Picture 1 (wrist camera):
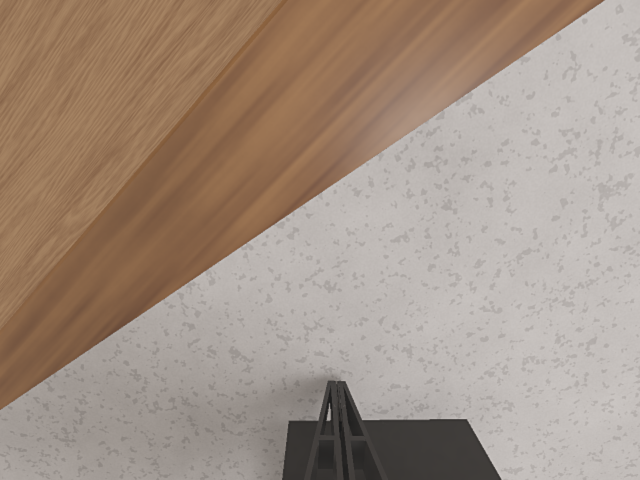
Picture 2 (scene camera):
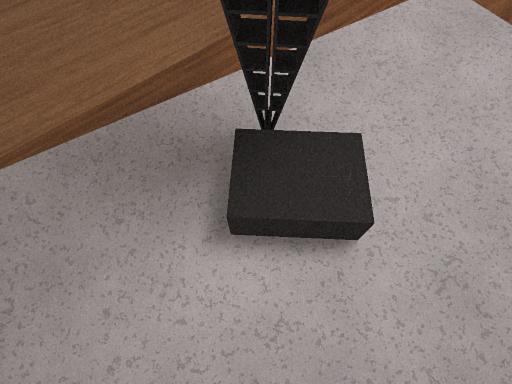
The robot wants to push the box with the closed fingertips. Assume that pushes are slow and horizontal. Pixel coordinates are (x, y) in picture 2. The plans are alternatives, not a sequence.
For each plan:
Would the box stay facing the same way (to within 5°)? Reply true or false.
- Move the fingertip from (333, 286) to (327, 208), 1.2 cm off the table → false
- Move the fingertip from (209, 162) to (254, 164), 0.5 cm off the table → false
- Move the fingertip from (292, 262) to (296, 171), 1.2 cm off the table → true
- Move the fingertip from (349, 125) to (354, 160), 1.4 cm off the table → false
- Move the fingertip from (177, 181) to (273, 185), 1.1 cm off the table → true
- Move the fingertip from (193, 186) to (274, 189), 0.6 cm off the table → true
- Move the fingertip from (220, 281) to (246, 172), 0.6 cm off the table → false
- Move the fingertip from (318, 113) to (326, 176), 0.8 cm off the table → false
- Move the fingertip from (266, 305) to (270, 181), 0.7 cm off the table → false
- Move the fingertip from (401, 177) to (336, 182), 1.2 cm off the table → true
